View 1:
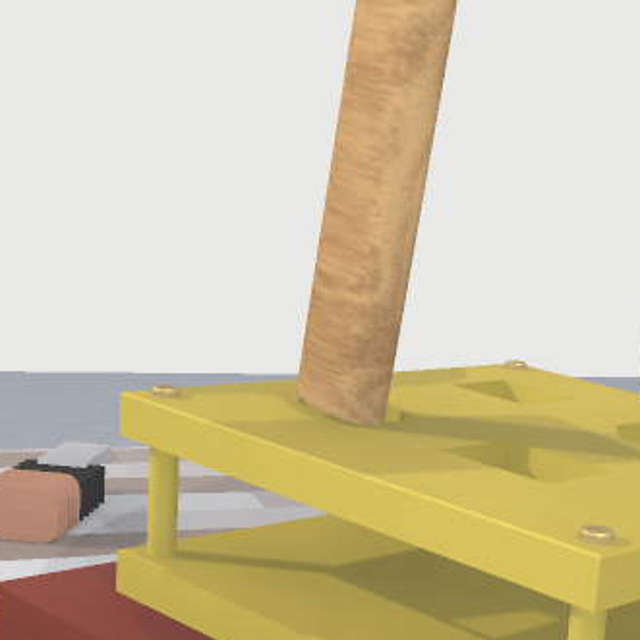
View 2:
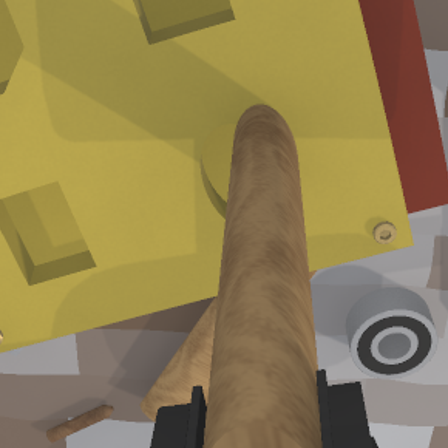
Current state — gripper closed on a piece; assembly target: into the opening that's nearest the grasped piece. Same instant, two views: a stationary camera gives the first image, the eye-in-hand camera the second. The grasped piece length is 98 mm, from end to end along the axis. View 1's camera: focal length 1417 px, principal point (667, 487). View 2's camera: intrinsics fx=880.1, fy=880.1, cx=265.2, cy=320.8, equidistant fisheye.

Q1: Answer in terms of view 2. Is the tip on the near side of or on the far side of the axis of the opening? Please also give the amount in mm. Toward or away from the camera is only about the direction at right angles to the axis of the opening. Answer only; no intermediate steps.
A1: Near side, 5 mm
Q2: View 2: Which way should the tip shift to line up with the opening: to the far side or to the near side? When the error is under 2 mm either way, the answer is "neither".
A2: Far side
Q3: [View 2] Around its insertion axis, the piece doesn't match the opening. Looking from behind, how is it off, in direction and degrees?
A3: Clockwise by 7°
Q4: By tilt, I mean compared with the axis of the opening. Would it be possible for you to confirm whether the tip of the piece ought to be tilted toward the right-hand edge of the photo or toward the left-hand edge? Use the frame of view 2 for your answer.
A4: It ought to be tilted toward the left-hand edge.
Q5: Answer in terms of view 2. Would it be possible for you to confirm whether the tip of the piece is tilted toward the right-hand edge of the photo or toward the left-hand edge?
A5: It is tilted toward the right-hand edge.
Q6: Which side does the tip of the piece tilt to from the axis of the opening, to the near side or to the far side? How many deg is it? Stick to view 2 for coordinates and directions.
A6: Far side, 7°
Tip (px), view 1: (339, 404)
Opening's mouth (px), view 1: (352, 407)
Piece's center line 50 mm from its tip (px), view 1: (386, 120)
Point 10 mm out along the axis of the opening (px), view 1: (355, 353)
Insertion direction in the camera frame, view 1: [-0.11, 0.97, 0.24]
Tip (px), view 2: (266, 157)
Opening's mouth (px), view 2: (240, 178)
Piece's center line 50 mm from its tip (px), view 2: (266, 278)
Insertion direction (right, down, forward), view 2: [-0.05, -0.60, 0.80]
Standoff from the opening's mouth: 2 mm
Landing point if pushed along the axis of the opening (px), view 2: (265, 153)
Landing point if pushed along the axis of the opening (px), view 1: (339, 414)
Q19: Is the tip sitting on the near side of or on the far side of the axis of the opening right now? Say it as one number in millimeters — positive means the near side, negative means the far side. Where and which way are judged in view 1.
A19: 7
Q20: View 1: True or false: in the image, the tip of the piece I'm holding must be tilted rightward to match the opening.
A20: True
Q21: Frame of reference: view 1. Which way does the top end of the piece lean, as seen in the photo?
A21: Right
